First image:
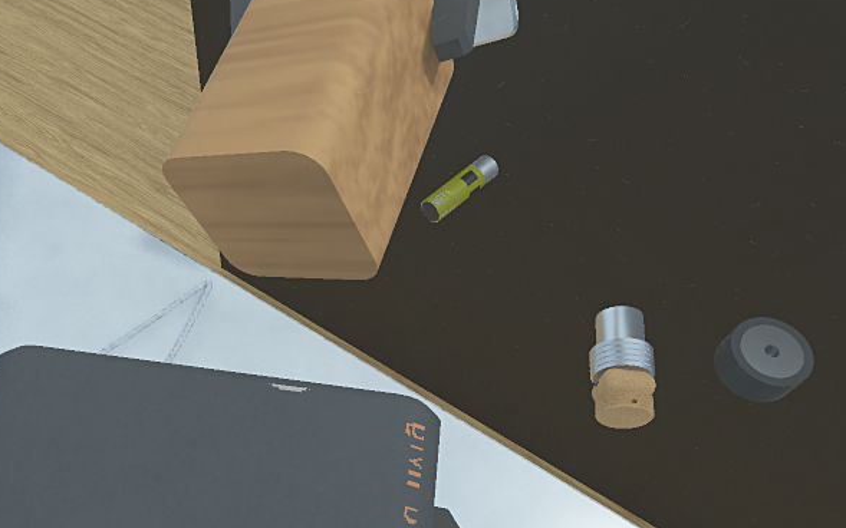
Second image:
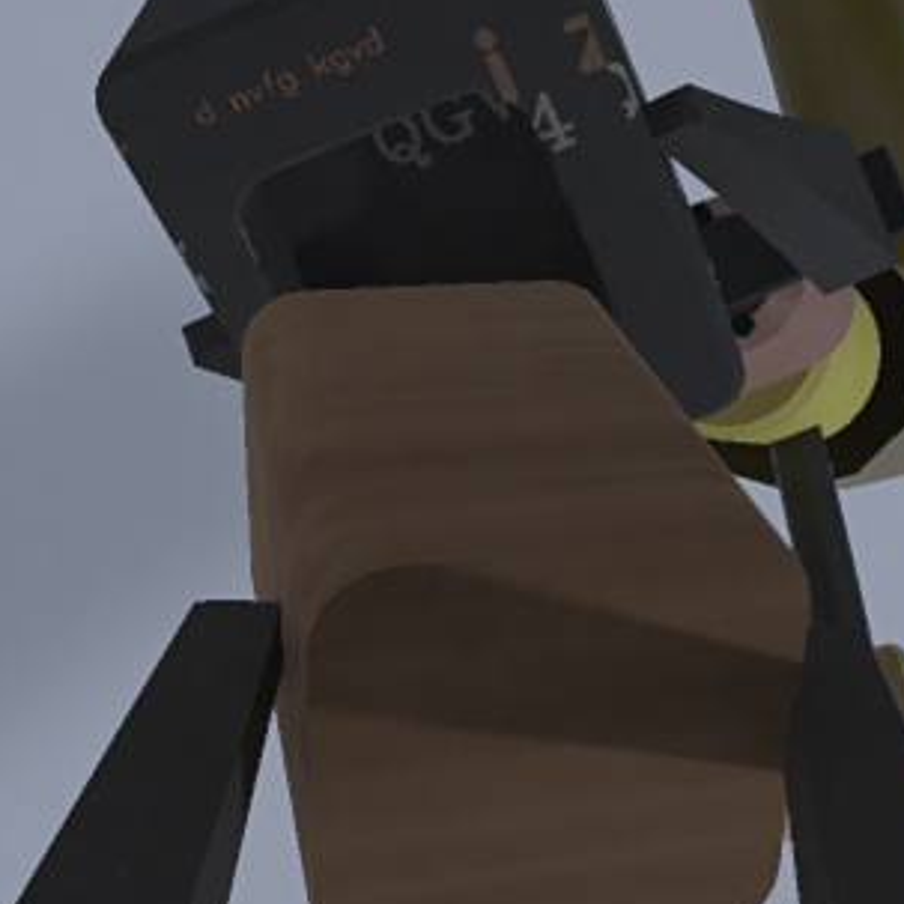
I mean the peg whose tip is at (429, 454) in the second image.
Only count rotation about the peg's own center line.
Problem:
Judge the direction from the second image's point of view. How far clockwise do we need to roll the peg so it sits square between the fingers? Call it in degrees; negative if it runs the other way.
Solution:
+1
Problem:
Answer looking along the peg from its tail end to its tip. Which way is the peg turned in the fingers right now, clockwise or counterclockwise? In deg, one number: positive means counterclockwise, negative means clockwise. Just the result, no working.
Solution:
+1
